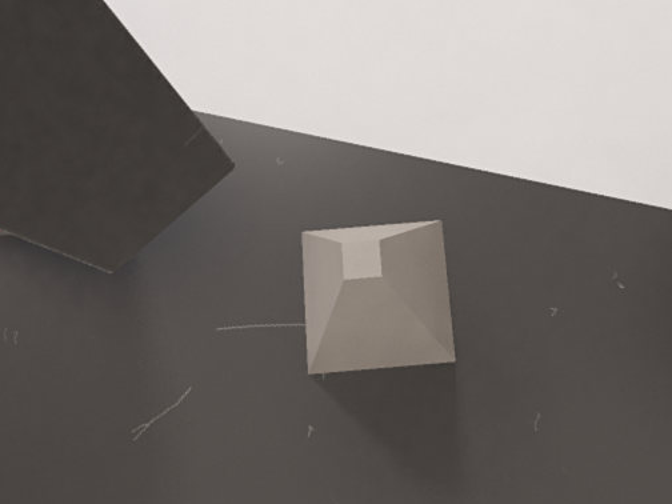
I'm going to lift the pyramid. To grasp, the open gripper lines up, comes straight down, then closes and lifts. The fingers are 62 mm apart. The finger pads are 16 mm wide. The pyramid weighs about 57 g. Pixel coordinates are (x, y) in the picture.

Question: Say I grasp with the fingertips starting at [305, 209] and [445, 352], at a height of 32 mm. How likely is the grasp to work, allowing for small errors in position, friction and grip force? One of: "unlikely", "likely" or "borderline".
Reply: borderline
